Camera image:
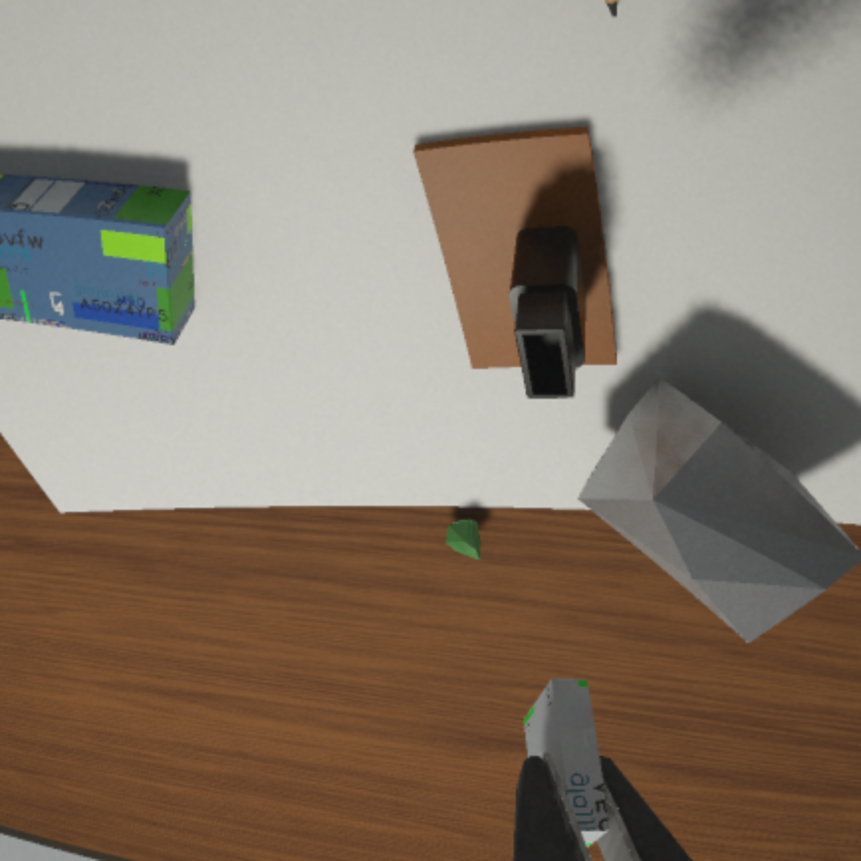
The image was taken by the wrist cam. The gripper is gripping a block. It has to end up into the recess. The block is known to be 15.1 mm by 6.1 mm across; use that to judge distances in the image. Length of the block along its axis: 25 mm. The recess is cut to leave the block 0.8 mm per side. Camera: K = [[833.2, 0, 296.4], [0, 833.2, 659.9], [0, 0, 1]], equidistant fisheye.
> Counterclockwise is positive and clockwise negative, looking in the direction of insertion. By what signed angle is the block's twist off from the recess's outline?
-23°
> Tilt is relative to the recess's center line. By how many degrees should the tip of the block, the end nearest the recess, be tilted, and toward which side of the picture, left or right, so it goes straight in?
14° to the right
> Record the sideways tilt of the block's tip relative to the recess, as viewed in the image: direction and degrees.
Left, 14°
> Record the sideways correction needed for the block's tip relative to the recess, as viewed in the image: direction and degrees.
Right, 14°
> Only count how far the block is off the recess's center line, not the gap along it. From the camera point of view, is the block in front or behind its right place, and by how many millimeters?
Behind, 7.6 mm
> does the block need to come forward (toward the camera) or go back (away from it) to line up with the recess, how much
forward, 7.6 mm
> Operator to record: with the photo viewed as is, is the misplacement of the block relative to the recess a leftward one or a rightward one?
Rightward
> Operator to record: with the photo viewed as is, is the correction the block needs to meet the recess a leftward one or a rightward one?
Leftward
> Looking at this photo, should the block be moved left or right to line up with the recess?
It should be moved left.
